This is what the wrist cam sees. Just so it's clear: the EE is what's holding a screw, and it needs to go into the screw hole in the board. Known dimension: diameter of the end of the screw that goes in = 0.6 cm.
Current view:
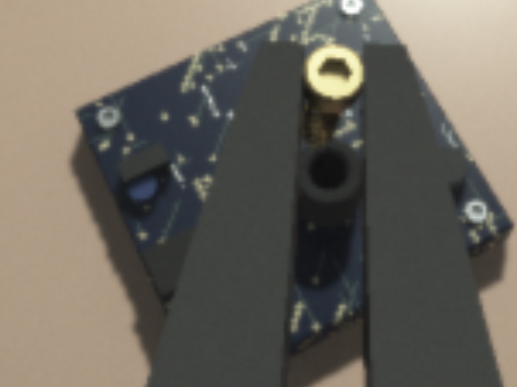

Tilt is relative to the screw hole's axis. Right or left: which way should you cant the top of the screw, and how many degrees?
Left, 6 degrees
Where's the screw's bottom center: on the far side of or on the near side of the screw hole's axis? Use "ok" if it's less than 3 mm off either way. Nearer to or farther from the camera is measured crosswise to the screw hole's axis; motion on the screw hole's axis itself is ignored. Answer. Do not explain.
ok
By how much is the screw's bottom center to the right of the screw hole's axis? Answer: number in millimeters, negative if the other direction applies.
-2.0
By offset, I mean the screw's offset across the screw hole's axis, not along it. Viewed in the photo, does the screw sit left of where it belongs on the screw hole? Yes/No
Yes
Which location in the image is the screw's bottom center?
[317, 130]
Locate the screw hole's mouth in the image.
[328, 170]
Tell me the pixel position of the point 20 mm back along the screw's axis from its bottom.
[332, 81]
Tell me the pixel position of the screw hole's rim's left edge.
[308, 170]
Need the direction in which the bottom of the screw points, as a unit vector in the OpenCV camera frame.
[-0.15, 0.48, 0.86]
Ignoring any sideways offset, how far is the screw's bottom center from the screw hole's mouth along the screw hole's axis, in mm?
19.5 mm
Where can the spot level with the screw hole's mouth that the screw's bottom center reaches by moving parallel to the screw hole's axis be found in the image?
[317, 171]
